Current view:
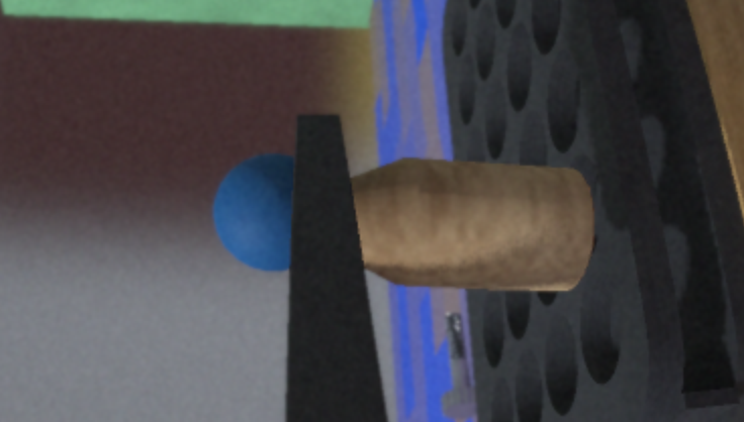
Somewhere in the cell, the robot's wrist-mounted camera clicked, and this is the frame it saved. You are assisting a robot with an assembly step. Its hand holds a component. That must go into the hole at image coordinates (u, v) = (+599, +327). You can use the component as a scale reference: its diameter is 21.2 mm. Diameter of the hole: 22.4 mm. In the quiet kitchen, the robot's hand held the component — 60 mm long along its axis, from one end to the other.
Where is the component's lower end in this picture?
[569, 229]
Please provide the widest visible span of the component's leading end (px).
116 px
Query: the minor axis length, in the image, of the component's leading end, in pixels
47 px
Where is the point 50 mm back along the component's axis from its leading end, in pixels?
[279, 212]
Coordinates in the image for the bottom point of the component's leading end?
[568, 287]
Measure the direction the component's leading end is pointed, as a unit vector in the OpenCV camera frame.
[0.97, 0.11, 0.20]
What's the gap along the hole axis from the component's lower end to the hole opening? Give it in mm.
12 mm
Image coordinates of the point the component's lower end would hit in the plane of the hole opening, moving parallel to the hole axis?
[632, 228]
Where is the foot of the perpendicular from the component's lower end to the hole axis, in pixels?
[540, 330]
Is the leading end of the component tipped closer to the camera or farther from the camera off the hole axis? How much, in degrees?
farther, 5.0°
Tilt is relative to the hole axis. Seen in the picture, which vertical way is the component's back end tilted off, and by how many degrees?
Up, 2.7°
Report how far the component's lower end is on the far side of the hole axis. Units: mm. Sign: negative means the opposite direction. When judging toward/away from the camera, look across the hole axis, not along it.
-18
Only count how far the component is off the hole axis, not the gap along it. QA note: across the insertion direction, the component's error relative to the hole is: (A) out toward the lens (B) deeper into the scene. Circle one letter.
A
